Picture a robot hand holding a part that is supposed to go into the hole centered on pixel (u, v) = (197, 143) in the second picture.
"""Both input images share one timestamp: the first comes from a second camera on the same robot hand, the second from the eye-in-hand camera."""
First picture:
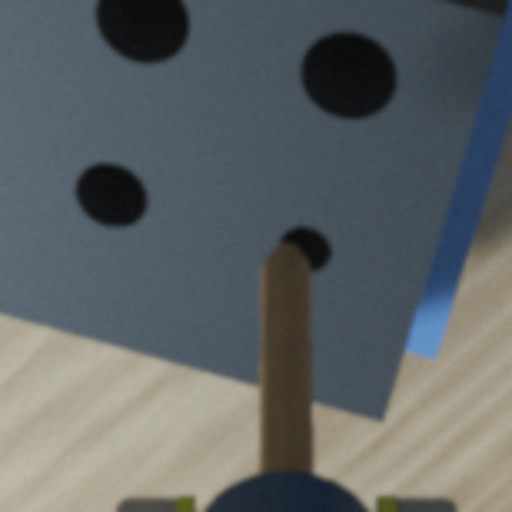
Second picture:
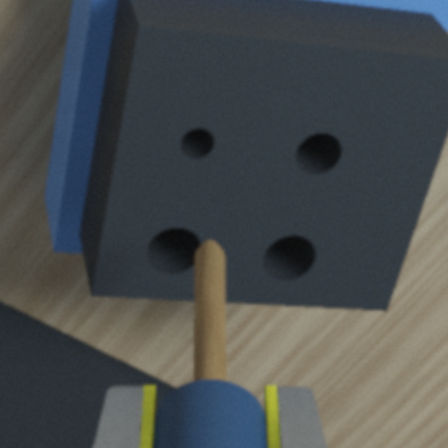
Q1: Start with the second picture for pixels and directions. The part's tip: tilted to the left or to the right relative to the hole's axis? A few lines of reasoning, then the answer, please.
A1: Tip at (209, 246)
30 mm back along its center line: (210, 358)
If it were straight, that would be at (248, 357)
The difference has a component of 36.6 px to the left
At about 6.77 px/mm, that's 36.6 / 6.77 = 5.4 mm
Its back end leans asin(5.4 / 30) = 10° that way, so its tip points to the right
Answer: right
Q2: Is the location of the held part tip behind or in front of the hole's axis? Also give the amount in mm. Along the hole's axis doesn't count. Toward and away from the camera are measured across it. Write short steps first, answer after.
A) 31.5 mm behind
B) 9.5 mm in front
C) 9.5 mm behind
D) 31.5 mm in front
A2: The second picture: tip at (209, 246), hole at (197, 143)
The first picture: tip at (285, 254), hole at (305, 249)
Let g be the gap along the axis, d the offset away from the second picture's camera, and s the offset to the right in the second picture
s ≈ -4.0 mm
In the second picture it looks 16.7 mm out along the axis: 0.51 g + 0.86 d + 0.02 s = 16.7
In the first picture it looks 1.0 mm out along the axis: 0.56 g - 0.7 d + 0.45 s = 1.0
Solving: g = 16.9 mm, d = 9.5 mm
Answer: C
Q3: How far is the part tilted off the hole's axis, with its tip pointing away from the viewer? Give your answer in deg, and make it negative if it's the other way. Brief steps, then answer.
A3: If it were straight, the part would be seen about 36° from end-on
It's seen about 33° from end-on
Its back end leans 36 - 33 = 3° toward the viewer, so its tip points away from the viewer
Answer: 3
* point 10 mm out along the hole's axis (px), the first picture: (288, 299)
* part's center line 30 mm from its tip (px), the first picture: (286, 438)
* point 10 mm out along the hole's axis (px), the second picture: (208, 172)
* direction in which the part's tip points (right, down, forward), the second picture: [0.02, -0.58, 0.82]
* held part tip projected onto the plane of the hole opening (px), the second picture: (191, 194)
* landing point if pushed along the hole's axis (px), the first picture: (315, 171)
